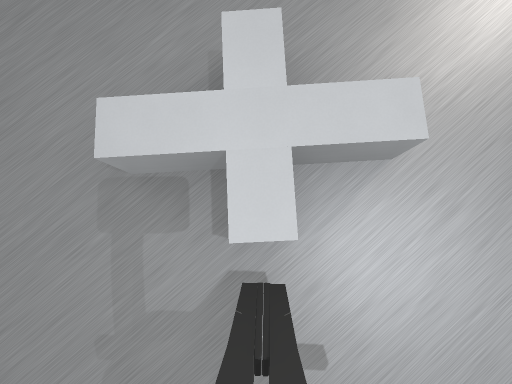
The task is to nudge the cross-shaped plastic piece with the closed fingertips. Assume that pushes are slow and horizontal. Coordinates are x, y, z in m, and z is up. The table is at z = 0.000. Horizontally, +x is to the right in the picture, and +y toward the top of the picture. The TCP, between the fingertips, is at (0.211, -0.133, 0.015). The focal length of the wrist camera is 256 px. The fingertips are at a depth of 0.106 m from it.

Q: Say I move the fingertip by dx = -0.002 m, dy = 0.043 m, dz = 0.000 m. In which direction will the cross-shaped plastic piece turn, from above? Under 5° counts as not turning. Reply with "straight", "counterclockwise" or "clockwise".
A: straight

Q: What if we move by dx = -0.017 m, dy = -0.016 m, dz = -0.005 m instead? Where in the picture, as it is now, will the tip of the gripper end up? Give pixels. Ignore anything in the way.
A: (223, 326)

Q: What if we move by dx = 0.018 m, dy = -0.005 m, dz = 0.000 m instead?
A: (306, 303)

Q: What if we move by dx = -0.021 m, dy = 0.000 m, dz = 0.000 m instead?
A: (213, 290)
